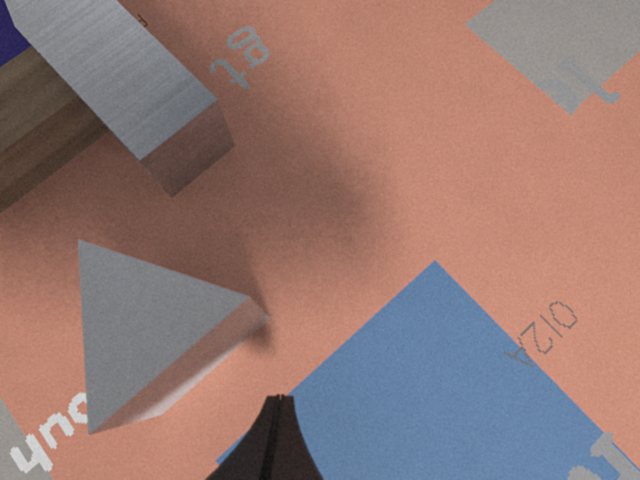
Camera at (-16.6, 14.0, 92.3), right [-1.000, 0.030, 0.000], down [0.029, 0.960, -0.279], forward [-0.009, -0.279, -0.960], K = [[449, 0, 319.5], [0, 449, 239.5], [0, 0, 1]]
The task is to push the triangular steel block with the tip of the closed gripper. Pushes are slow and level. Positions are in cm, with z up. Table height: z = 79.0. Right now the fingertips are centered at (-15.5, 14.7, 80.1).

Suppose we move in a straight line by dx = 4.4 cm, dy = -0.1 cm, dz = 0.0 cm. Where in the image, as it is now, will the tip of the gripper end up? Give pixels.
(110, 403)

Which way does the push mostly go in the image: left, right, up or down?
left

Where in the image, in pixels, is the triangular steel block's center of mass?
(171, 328)

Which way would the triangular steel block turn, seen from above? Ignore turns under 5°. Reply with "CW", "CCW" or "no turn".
CW
